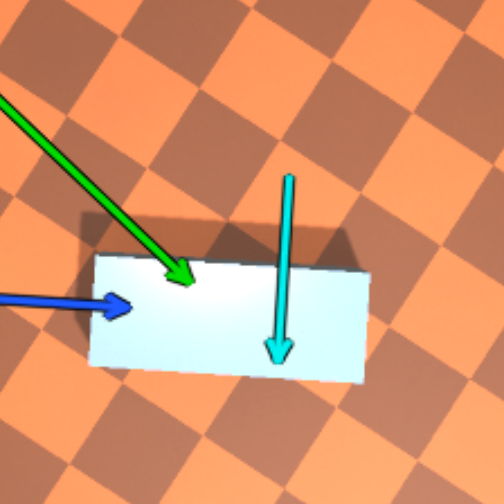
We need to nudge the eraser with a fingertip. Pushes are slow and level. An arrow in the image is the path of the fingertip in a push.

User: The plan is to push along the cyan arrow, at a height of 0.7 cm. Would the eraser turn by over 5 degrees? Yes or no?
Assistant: Yes
